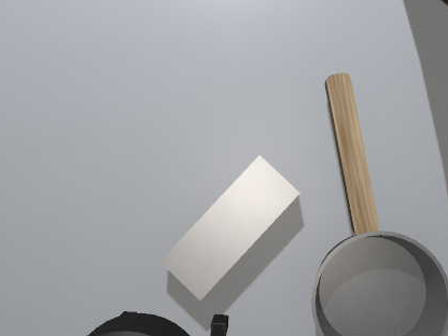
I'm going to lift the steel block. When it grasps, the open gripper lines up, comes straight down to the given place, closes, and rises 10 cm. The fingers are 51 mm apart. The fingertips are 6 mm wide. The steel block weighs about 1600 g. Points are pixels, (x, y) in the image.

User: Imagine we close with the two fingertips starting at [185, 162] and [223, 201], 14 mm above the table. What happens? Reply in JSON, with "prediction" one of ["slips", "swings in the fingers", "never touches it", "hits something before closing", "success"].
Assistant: {"prediction": "hits something before closing"}
